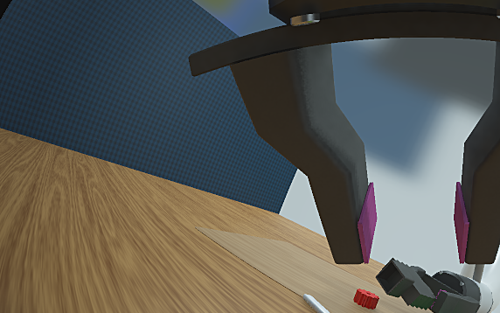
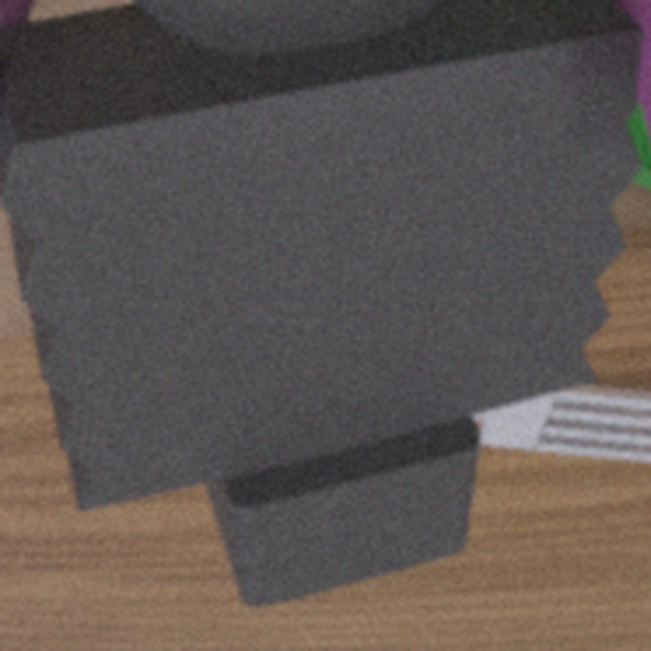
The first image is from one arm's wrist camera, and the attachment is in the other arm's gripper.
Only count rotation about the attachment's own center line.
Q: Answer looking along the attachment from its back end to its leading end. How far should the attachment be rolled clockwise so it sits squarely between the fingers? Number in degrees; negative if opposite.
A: 18
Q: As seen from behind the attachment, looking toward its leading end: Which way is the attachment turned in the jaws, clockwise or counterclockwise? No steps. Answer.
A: Counterclockwise
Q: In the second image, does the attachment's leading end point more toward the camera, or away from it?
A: Away
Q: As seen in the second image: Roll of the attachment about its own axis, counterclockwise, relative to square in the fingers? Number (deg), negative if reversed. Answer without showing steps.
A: 18
